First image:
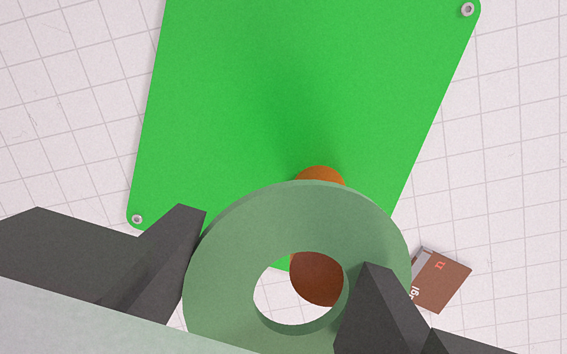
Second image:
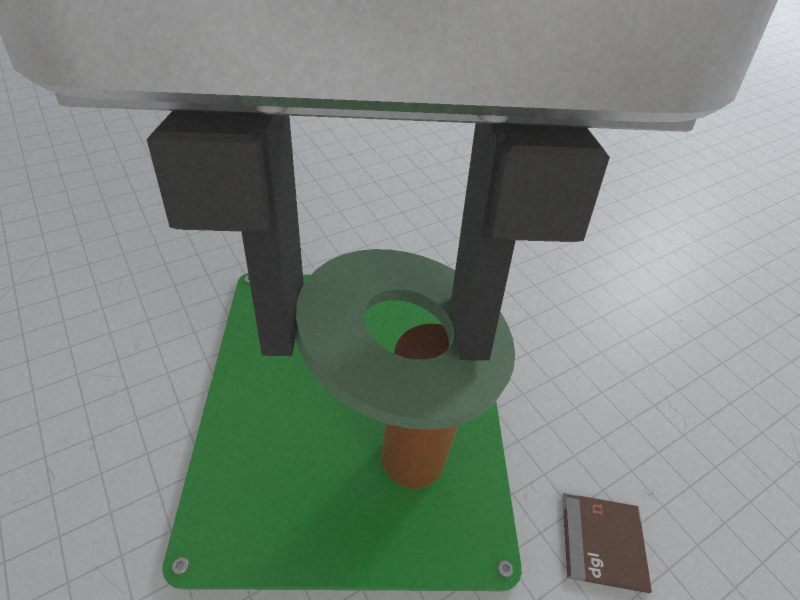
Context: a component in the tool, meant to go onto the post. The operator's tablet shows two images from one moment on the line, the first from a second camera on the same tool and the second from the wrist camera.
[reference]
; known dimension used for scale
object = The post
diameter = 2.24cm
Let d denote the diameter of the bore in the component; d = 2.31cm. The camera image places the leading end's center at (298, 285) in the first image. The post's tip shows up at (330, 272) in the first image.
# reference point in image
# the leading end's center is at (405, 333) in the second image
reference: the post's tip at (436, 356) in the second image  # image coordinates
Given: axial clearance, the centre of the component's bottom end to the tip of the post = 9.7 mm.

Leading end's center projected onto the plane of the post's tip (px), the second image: (401, 355)
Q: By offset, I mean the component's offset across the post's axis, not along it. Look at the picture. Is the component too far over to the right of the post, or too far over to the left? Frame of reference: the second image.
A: left
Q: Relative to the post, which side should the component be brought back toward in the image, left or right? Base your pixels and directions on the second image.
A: Right
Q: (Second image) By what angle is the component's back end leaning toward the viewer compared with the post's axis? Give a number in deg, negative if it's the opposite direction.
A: -6.4
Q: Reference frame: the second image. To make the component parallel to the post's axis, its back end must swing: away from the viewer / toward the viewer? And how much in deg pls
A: Toward, 6.4 deg
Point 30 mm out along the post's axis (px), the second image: (453, 278)
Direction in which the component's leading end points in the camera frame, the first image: [-0.17, -0.31, 0.94]
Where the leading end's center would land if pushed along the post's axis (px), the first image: (298, 264)
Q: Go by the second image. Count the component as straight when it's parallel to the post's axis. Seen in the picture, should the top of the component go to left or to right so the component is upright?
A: left
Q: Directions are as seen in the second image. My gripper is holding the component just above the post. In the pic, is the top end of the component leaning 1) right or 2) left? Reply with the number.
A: 1
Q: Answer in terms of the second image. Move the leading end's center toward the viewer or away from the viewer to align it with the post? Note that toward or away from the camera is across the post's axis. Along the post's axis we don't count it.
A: Away
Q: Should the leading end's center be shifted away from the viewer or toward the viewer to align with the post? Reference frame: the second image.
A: Away
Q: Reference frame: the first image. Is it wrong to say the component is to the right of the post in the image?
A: Yes
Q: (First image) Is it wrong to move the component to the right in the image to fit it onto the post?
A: No
